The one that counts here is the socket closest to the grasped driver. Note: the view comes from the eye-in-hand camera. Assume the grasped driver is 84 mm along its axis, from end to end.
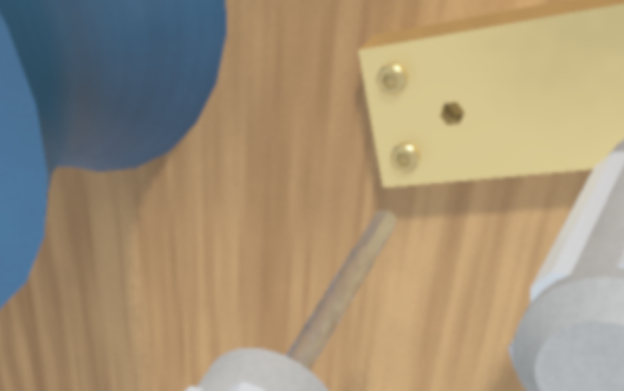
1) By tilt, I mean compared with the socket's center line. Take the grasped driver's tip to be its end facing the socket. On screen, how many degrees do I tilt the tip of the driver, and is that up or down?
5.4°, down
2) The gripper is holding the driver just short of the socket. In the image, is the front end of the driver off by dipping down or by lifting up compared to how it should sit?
up
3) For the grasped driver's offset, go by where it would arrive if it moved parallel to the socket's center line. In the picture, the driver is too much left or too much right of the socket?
Too much right
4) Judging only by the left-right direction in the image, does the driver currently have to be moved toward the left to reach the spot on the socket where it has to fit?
Yes
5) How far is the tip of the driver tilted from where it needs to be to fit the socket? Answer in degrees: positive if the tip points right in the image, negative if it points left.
-2.1°
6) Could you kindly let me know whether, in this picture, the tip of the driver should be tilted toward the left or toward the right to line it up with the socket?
The tip should be tilted toward the right.
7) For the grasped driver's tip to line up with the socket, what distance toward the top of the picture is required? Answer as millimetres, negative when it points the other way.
1.8
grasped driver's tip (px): [385, 219]
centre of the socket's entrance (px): [452, 113]
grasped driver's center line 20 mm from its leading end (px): [337, 297]
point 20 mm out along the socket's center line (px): [412, 162]
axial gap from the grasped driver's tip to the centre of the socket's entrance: 35.7 mm
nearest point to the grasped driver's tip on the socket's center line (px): [377, 206]
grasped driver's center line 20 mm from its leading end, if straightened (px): [334, 285]
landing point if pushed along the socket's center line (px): [458, 125]
